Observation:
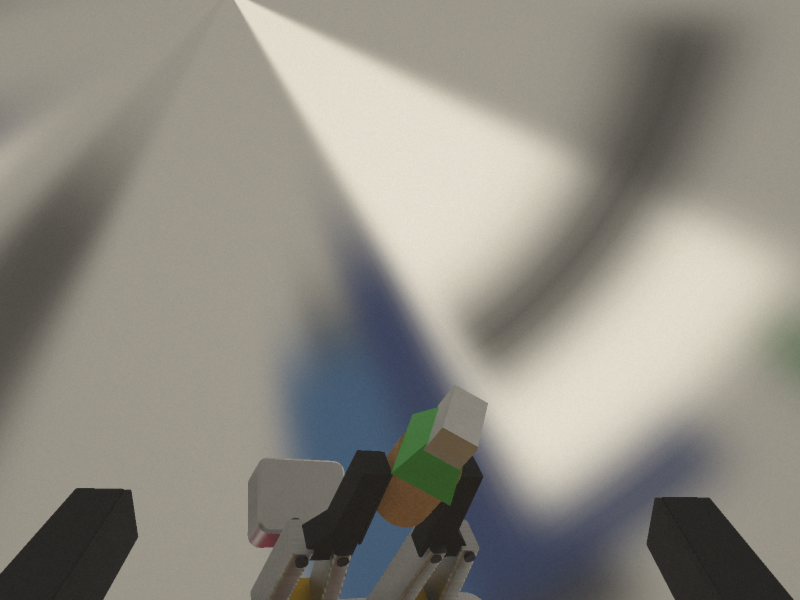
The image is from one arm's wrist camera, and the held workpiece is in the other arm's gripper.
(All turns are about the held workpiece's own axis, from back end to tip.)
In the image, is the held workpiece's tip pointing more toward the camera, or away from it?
toward
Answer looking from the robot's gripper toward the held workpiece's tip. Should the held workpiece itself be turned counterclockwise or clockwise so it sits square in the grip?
clockwise
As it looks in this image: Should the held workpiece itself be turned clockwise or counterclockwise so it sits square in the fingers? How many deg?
29° counterclockwise
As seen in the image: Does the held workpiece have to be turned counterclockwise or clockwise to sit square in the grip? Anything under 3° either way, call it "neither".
counterclockwise
